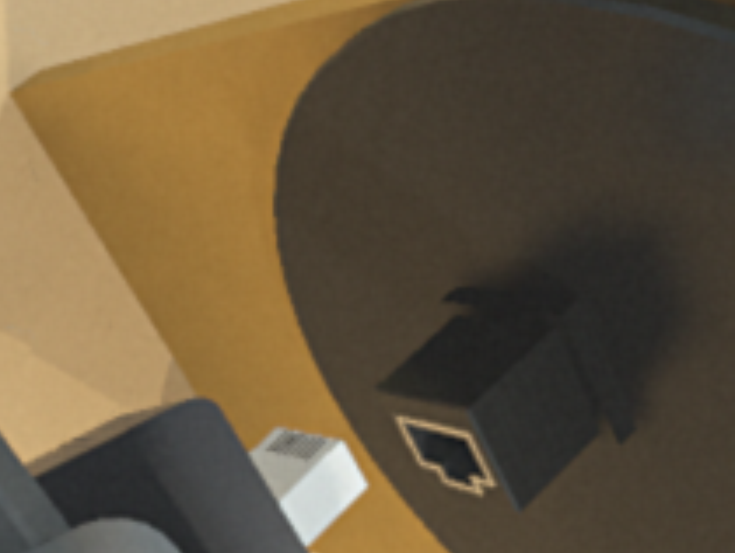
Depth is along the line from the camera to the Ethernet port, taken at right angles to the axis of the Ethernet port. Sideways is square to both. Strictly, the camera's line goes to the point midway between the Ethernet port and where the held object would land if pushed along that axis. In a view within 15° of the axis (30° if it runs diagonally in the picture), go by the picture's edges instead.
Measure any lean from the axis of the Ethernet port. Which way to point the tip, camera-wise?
Toward the camera.
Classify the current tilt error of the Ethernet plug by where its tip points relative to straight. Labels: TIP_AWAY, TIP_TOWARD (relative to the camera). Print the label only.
TIP_AWAY
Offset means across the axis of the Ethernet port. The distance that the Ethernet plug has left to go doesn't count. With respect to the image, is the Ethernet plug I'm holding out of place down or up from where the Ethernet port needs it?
up
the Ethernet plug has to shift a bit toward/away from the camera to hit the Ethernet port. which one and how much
away, 10.0 mm
